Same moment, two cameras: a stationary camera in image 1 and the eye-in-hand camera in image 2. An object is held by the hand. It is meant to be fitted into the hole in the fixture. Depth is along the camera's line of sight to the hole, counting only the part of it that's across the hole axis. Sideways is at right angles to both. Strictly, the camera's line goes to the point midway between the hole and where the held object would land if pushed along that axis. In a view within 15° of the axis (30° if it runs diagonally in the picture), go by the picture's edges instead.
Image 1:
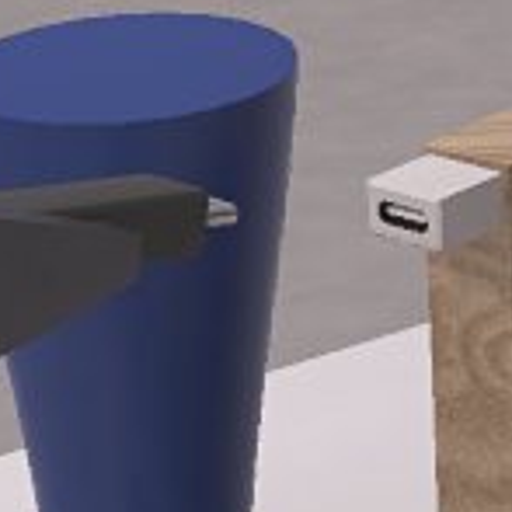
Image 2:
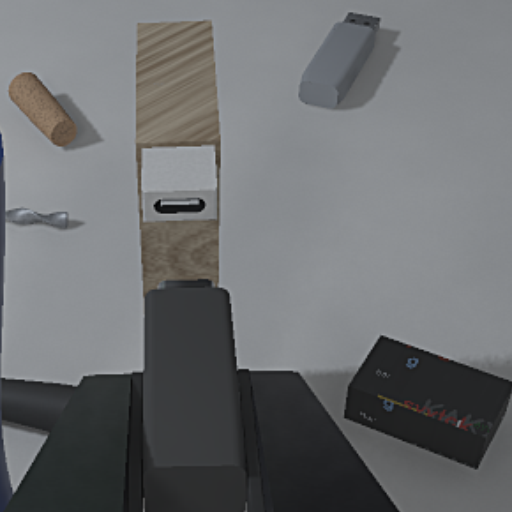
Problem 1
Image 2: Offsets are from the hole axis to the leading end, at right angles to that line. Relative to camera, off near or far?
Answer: Near
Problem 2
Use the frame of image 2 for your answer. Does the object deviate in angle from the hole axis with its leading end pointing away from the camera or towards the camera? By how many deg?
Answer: 12° away
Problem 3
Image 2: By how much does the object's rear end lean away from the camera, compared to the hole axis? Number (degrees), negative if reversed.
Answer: -12
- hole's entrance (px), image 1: (403, 216)
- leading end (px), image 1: (215, 208)
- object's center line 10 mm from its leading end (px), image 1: (156, 216)
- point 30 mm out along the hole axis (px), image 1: (237, 288)
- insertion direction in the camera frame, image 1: [0.61, -0.14, 0.78]
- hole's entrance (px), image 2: (179, 205)
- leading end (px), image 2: (186, 286)
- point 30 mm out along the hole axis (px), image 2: (183, 326)
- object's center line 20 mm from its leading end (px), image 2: (189, 363)
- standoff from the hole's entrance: 34 mm
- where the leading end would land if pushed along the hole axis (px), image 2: (181, 149)
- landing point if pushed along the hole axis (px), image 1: (402, 131)
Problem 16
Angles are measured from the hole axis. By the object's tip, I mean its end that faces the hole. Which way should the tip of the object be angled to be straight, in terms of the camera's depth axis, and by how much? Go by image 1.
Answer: Toward the camera, 5°
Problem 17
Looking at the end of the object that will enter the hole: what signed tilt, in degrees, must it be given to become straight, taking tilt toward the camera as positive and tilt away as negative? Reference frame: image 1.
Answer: 5°
